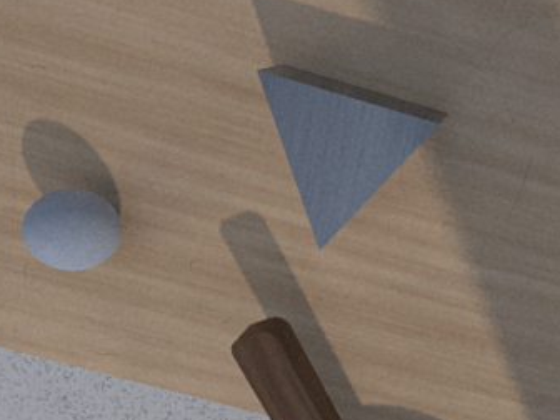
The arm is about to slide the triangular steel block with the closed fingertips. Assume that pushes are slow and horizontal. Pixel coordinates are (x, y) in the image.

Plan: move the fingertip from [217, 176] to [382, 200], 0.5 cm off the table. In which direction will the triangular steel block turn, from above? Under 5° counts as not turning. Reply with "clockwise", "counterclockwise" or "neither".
counterclockwise

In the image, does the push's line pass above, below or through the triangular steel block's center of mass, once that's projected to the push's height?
Below it

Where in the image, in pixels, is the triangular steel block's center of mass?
[348, 144]

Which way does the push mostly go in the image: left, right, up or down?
right
